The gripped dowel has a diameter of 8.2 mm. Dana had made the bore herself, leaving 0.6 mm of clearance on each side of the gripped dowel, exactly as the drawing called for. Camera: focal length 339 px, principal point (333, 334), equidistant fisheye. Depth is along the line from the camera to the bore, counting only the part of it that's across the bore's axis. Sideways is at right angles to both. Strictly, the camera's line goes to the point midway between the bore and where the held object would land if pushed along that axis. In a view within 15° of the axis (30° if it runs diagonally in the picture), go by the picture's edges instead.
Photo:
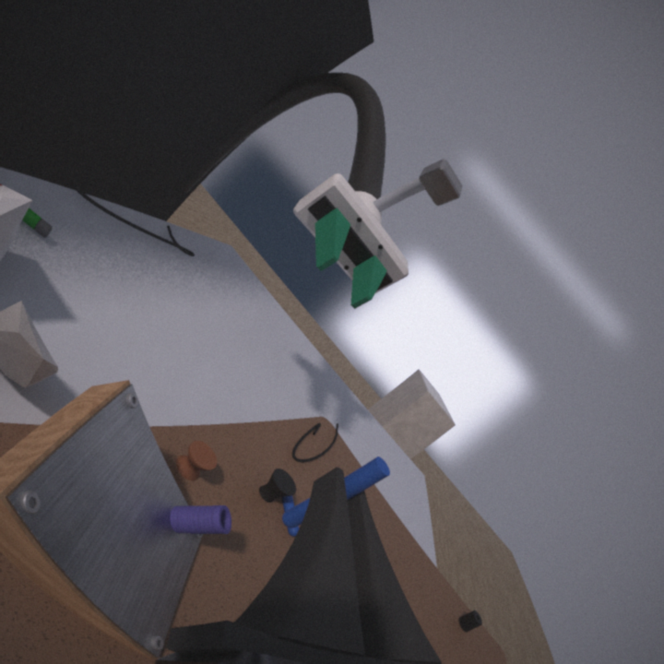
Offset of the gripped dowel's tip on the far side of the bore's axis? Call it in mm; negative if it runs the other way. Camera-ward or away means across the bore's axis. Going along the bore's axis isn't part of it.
-1.6
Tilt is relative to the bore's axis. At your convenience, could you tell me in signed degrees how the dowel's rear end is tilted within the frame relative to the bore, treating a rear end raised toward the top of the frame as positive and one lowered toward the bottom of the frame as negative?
+18°
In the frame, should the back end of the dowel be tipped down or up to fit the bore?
down
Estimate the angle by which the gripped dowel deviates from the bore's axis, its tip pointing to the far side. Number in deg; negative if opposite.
+27
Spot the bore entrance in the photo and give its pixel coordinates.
(225, 519)
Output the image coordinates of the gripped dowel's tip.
(285, 521)
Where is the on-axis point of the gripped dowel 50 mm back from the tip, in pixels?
(379, 468)
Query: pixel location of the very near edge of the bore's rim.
(221, 519)
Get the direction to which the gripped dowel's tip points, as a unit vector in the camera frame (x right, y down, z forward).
[-0.74, 0.62, 0.26]
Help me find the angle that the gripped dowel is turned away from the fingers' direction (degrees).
90°
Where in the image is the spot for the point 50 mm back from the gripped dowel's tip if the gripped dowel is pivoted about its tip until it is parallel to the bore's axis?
(403, 505)
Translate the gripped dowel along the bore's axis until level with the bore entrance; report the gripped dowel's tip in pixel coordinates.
(224, 524)
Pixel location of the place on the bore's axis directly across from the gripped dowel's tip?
(285, 516)
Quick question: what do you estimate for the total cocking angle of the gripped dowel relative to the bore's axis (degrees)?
32°
